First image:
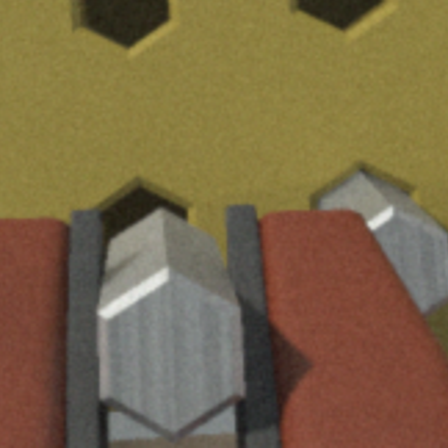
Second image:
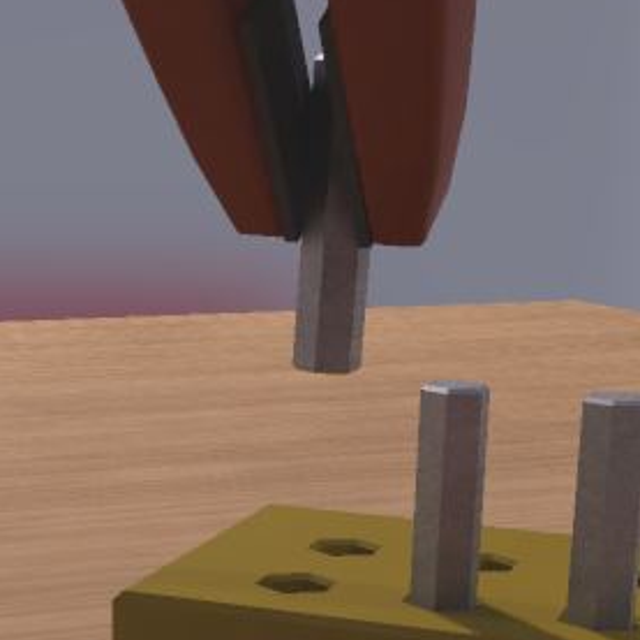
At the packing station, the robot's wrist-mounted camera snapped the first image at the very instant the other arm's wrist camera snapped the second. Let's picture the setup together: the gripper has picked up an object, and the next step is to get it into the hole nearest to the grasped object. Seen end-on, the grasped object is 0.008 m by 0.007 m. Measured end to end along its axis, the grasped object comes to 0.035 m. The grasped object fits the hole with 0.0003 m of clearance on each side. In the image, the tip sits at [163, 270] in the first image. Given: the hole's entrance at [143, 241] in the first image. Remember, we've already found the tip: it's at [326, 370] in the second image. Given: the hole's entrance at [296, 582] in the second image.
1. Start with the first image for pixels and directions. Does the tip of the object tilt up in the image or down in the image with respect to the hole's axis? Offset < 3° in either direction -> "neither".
neither
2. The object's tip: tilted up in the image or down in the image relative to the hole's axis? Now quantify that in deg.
1.1° down
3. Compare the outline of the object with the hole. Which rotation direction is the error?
Clockwise
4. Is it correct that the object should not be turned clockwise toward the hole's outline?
Yes
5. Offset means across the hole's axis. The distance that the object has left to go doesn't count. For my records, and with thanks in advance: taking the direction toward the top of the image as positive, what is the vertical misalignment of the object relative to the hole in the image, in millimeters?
+1.2 mm
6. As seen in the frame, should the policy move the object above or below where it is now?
Below
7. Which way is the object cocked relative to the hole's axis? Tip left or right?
Left
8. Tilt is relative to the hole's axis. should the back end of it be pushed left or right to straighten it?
left
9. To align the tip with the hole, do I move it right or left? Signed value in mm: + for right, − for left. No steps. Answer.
-2.3
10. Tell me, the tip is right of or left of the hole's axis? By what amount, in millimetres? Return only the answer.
2.3 mm right
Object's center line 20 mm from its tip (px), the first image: [167, 312]
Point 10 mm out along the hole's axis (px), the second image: [299, 501]
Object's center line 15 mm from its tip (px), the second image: [336, 238]
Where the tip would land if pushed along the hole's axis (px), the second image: [318, 583]
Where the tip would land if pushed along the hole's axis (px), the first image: [171, 225]
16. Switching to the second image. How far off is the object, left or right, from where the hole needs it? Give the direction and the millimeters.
2.6 mm right
